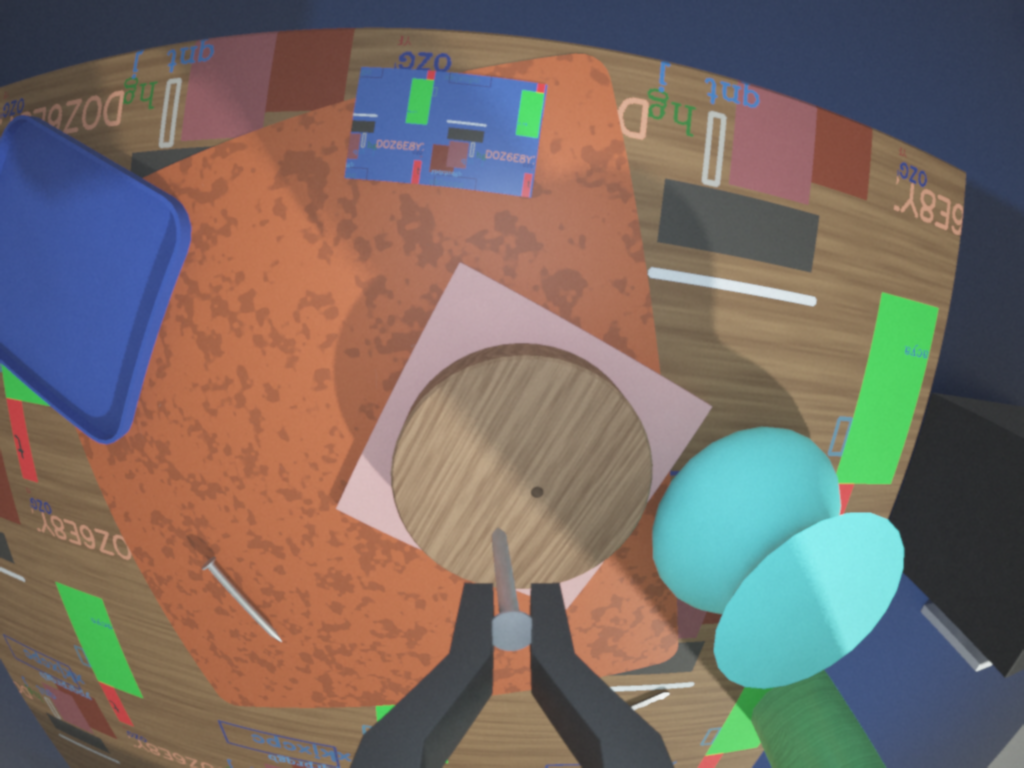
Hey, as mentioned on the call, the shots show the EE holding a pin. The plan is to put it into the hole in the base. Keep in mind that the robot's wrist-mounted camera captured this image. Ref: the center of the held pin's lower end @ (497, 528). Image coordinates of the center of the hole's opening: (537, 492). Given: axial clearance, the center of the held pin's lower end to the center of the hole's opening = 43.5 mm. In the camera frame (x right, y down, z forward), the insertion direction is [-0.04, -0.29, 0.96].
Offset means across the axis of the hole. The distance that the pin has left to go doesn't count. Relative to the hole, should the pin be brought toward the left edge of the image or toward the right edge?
It should be brought toward the right edge.
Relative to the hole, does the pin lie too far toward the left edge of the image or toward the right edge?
It lies too far toward the left edge.
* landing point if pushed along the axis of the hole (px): (496, 475)
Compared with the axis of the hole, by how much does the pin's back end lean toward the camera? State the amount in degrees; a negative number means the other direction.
+10
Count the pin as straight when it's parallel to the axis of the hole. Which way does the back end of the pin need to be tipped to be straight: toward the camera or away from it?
The back end needs to be tipped away from the camera.
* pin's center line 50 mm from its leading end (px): (506, 593)
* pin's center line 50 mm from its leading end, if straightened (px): (500, 618)
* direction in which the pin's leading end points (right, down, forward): [-0.08, -0.11, 0.99]
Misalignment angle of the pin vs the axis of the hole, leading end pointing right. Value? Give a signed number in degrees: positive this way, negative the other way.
-3
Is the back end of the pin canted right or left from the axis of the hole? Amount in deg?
right, 3 deg
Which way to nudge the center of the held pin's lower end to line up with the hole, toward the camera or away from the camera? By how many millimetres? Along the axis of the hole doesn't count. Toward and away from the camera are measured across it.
away, 10.3 mm
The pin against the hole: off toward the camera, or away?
toward the camera
